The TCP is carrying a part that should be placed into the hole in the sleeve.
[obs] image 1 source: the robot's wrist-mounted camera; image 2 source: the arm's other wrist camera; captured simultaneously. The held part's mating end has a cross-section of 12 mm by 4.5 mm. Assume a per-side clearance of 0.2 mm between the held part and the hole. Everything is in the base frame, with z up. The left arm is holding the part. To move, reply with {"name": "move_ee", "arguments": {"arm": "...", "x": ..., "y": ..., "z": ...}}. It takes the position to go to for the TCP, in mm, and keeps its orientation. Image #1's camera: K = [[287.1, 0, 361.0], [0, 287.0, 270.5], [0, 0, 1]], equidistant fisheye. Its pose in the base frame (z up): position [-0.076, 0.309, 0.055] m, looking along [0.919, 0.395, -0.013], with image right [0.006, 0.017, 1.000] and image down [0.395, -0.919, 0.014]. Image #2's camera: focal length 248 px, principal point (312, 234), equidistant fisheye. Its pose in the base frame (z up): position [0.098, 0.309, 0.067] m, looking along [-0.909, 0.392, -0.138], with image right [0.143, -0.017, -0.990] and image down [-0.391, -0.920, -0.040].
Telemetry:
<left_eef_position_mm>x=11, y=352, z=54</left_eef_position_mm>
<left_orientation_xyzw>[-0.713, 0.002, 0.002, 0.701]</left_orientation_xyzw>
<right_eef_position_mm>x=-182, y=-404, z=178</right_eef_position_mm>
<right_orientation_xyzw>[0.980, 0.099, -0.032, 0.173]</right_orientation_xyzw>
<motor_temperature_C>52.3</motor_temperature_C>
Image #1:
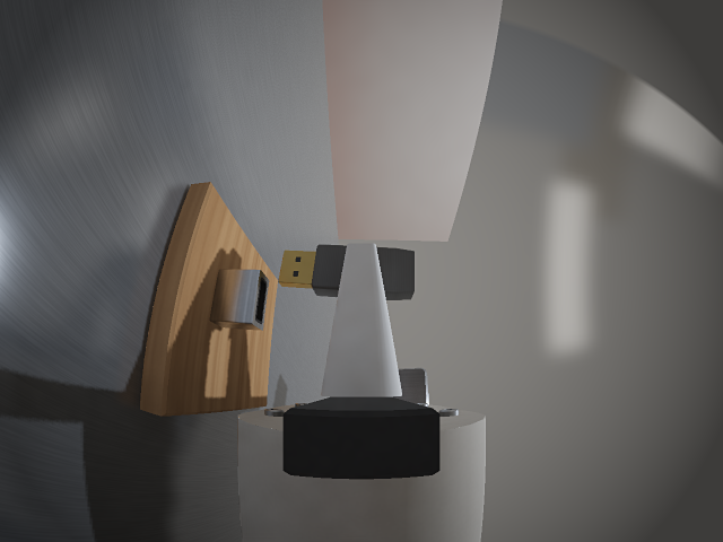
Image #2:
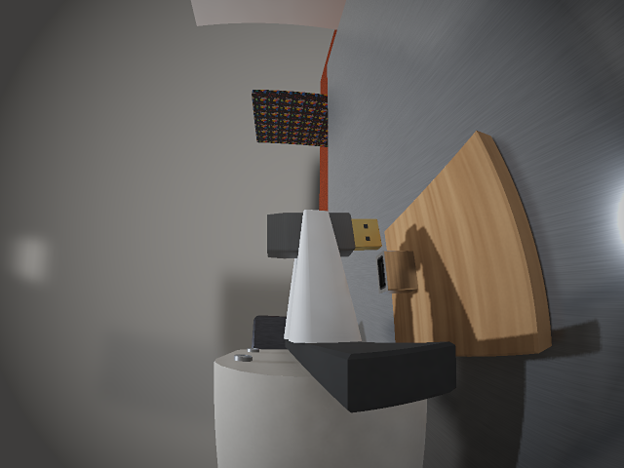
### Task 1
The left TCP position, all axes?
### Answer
x=11, y=352, z=54
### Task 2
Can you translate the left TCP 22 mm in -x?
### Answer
{"name": "move_ee", "arguments": {"arm": "left", "x": -11, "y": 352, "z": 54}}
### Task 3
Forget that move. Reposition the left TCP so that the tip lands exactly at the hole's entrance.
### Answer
{"name": "move_ee", "arguments": {"arm": "left", "x": 3, "y": 338, "z": 51}}
